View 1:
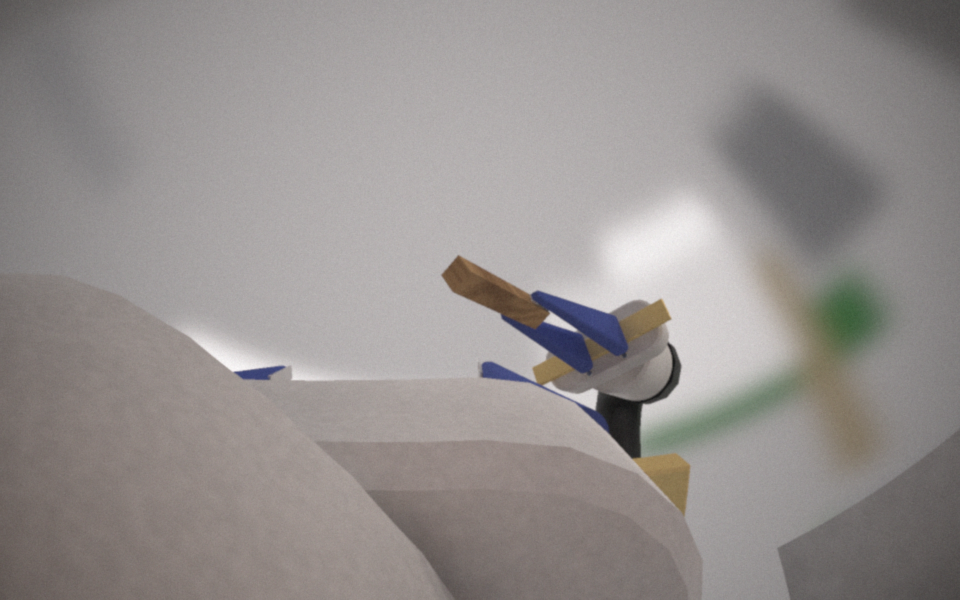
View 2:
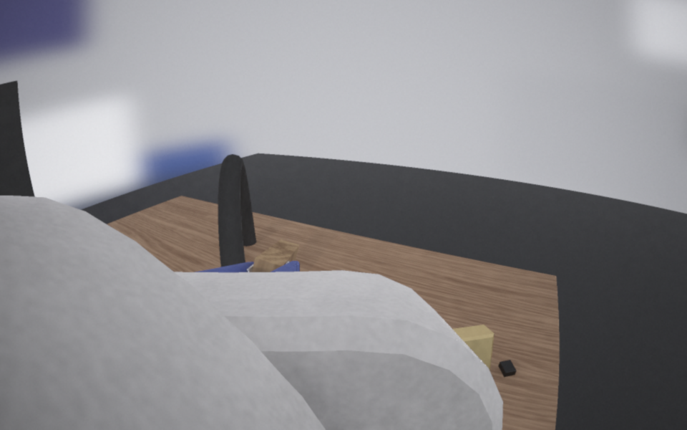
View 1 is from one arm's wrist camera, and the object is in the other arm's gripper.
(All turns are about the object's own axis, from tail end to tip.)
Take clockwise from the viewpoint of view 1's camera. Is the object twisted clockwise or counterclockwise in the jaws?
counterclockwise
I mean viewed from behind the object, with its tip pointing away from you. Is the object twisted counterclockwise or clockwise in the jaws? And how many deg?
clockwise, 19 degrees
